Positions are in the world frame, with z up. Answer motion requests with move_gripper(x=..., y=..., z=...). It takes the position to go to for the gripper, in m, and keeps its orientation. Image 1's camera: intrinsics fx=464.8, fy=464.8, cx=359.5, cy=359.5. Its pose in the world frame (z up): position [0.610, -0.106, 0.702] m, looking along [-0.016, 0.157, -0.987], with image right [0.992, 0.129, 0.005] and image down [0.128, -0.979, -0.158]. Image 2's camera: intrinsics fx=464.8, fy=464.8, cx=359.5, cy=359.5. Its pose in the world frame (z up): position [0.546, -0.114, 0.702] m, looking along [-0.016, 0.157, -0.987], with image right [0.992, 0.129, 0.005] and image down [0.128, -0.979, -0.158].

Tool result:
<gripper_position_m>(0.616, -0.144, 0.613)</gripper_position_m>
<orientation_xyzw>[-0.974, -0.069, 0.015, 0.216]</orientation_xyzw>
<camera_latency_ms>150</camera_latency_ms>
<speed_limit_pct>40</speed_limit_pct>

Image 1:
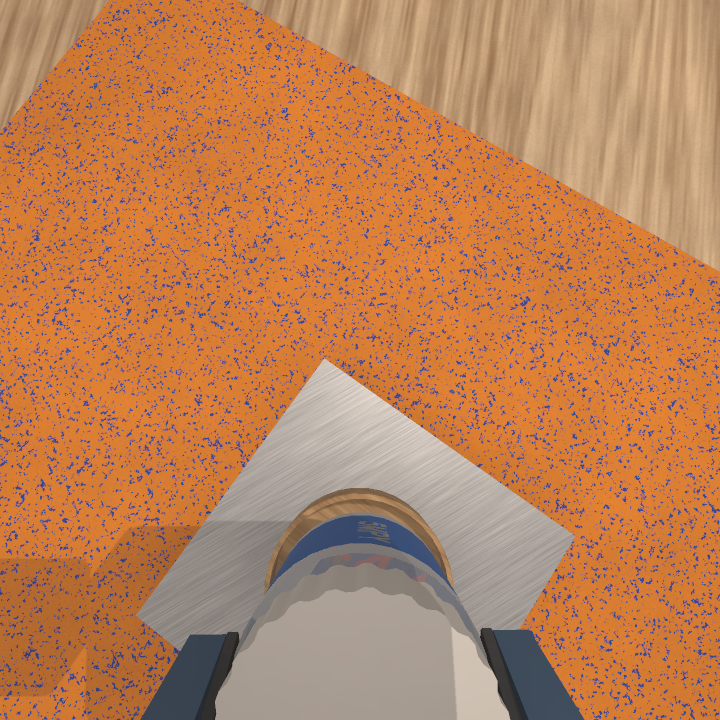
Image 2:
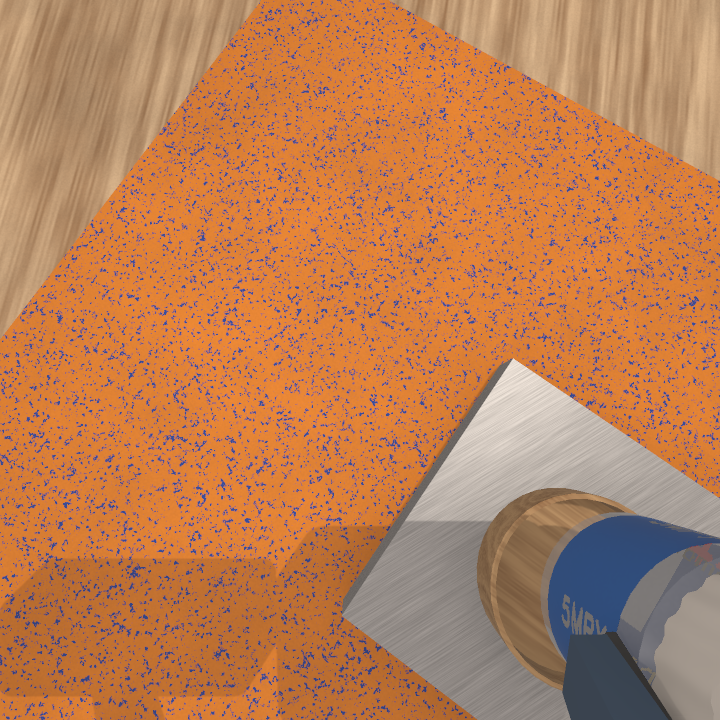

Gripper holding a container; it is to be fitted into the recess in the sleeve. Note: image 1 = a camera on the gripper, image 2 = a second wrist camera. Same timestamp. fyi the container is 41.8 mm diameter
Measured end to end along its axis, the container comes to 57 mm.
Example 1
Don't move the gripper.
move_gripper(x=0.616, y=-0.144, z=0.613)
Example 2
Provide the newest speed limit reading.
40%
